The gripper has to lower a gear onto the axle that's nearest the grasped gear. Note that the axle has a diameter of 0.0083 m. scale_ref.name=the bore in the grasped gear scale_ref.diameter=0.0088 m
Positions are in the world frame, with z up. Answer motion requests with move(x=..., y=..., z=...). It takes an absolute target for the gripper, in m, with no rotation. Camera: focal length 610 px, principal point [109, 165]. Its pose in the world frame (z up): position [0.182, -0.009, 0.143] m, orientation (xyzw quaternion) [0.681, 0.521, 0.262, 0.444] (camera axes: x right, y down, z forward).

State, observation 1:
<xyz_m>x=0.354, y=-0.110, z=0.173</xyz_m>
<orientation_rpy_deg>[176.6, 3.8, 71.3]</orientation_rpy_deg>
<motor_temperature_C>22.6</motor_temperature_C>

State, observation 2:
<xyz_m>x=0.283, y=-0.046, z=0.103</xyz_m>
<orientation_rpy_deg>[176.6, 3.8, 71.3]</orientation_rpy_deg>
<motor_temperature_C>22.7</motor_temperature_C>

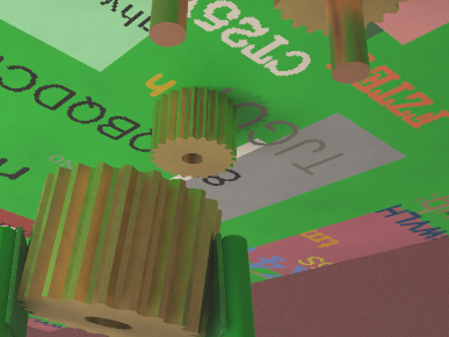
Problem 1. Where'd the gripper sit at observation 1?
x=0.354, y=-0.110, z=0.173

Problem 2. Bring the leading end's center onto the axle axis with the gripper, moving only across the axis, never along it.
move(x=0.284, y=-0.042, z=0.103)
